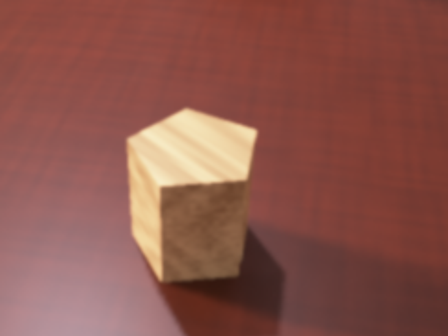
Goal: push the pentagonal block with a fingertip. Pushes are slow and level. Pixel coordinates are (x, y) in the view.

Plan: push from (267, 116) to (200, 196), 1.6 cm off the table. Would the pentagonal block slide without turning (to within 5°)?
Yes.
